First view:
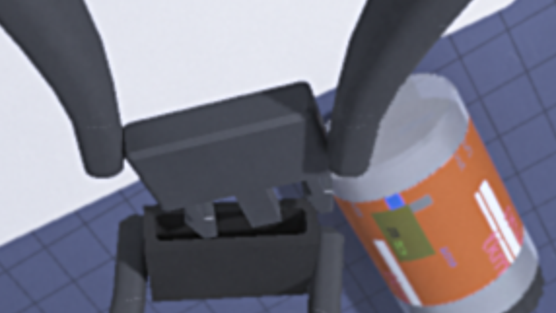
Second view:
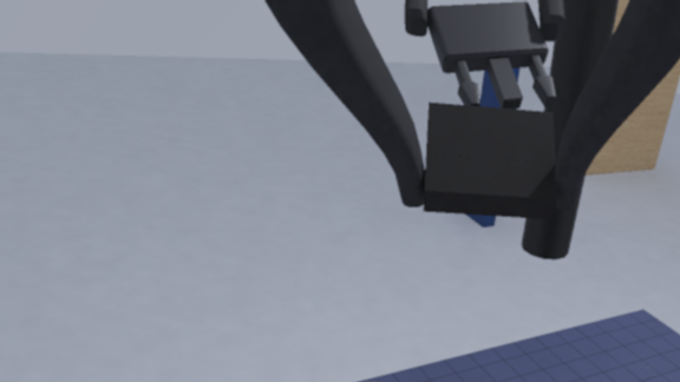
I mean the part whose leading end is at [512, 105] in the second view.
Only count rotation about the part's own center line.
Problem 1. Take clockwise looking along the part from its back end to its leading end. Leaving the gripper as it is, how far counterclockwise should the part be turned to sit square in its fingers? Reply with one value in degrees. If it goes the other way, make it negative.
-6.3
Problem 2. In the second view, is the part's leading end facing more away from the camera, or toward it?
Toward
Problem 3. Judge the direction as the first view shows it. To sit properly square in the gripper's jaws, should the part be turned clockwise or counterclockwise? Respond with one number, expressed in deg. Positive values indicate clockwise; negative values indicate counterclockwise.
6.3
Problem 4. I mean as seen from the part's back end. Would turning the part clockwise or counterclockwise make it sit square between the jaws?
Clockwise
